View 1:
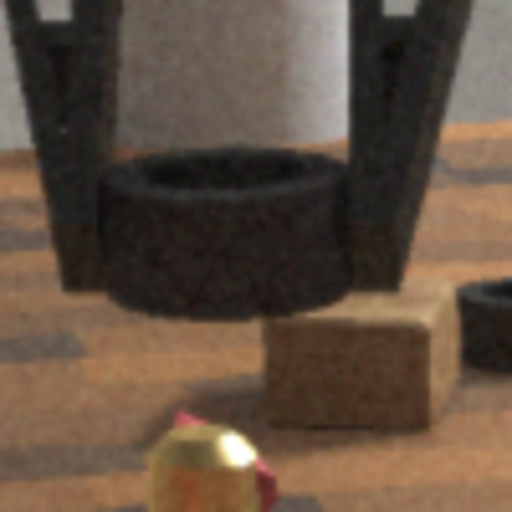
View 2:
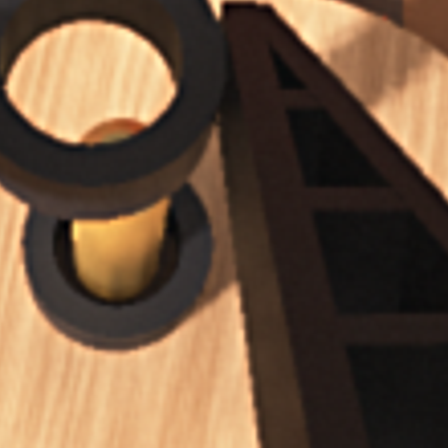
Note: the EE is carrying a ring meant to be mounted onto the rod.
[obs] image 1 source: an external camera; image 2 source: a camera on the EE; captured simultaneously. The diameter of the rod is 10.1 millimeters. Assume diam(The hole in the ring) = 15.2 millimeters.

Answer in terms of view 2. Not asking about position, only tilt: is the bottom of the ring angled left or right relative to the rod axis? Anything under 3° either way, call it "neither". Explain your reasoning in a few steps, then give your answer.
Bottom at [90, 101]
10 mm back along its center line: [91, 61]
If it were straight, that would be at [90, 65]
The difference has a component of 0.8 px right
At about 11.94 px/mm, that's 0.8 / 11.94 = 0.1 mm
Its top leans asin(0.1 / 10) = 1° that way, so its bottom points left
Answer: neither

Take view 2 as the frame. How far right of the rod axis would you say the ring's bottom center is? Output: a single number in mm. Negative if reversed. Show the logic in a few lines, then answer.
Bottom at [90, 101], rod at [123, 161]
Gap along the axis ≈ 13.6 mm
Pushed straight on, it lands at [90, 142]
Its miss has a component of 33.2 px left
Scale that way ≈ 10.33 px/mm
Offset = 33.2 / 10.33 = 3.2 mm
Answer: -3.2

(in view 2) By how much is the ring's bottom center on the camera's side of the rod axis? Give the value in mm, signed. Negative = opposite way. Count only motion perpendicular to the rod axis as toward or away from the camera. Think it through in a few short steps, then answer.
View 2: bottom at [90, 101], rod at [123, 161]
View 1: bottom at [229, 291], rod at [200, 432]
Let g be the gap along the axis, d the offset away from view 2's camera, and s the offset to the right in view 2
s ≈ -3.2 mm
In view 2 it looks 5.2 mm out along the axis: 0.26 g + 0.96 d + 0.04 s = 5.2
In view 1 it looks 12.7 mm out along the axis: 0.97 g - 0.24 d + 0.03 s = 12.7
Solving: g = 13.7 mm, d = 1.9 mm
Answer: -1.9

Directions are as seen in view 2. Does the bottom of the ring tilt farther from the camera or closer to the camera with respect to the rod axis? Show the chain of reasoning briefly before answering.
If it were straight, the ring would be seen about 17° from end-on
It's seen about 19° from end-on
Its top leans 19 - 17 = 2° farther from the camera, so its bottom points closer to the camera
Answer: Closer

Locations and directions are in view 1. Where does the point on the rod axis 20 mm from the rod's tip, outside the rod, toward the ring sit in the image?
[194, 218]

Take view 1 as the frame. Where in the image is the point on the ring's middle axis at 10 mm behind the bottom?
[225, 184]

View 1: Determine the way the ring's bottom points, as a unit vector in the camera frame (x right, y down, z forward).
[0.05, 0.99, 0.10]

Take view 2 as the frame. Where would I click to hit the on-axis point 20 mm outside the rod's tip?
[127, 100]

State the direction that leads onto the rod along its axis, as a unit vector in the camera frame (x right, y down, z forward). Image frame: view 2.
[0.00, 0.33, 0.94]

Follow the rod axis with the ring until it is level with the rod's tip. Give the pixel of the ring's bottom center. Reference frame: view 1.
[233, 438]
